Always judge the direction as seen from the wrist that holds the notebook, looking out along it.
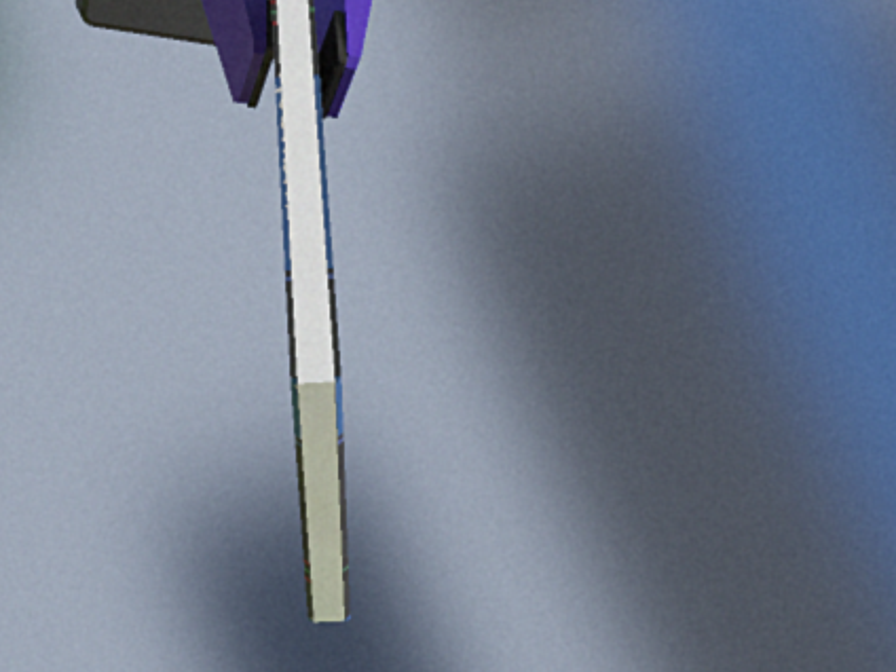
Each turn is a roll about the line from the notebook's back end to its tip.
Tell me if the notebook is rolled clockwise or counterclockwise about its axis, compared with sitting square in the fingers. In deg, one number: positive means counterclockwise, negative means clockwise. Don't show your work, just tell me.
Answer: -17
